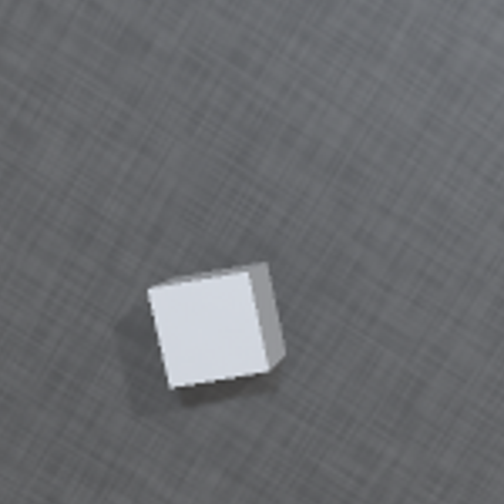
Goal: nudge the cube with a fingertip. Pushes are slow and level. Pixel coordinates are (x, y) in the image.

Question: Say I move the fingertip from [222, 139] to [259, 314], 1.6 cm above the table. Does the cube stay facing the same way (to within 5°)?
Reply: No
